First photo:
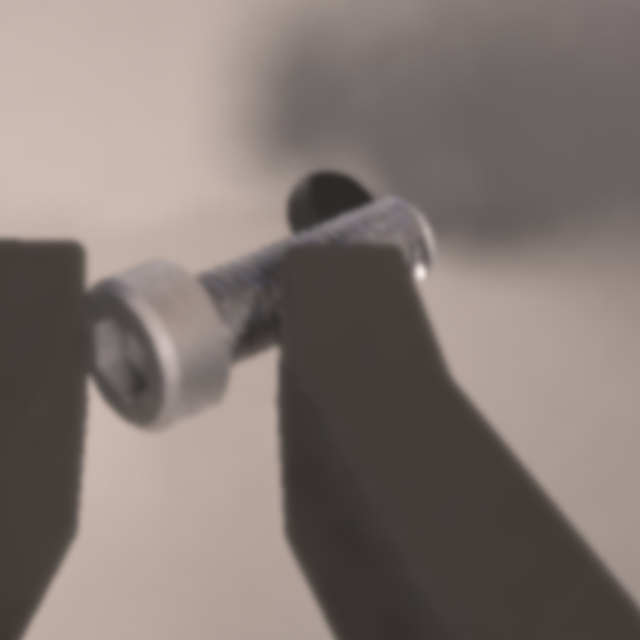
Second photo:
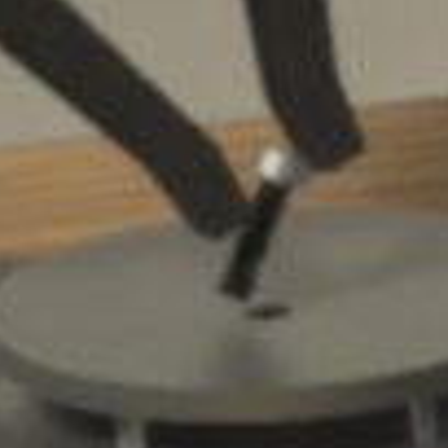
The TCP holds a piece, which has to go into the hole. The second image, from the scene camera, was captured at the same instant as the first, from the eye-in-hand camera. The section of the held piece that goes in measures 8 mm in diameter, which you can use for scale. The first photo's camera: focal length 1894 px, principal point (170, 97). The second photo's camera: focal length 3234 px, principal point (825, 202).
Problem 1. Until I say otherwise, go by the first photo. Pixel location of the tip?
(404, 240)
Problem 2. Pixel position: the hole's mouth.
(333, 217)
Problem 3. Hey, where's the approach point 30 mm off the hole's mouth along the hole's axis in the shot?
(204, 362)
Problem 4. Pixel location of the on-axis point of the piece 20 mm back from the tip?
(225, 315)
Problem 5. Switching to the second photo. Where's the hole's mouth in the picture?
(267, 312)
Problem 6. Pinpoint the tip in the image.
(229, 301)
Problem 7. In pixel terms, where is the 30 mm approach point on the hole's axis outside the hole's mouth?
(258, 162)
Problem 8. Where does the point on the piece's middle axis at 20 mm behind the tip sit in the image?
(268, 202)
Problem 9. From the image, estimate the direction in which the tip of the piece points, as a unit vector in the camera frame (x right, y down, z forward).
[-0.36, 0.93, -0.02]
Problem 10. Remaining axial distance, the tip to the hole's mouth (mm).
4.0 mm
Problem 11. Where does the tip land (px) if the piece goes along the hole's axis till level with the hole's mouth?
(231, 321)
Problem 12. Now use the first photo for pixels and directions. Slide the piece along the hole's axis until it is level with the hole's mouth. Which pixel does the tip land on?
(417, 223)
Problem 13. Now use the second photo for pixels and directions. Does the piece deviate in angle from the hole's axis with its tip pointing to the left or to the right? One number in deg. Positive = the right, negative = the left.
-25
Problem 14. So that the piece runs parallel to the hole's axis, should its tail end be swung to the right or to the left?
left
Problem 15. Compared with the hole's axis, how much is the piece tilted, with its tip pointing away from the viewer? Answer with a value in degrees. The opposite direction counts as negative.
-14
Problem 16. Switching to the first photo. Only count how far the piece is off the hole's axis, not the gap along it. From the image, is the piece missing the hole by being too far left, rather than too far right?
No
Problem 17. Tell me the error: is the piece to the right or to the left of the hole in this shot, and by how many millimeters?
To the right, 7.7 millimeters
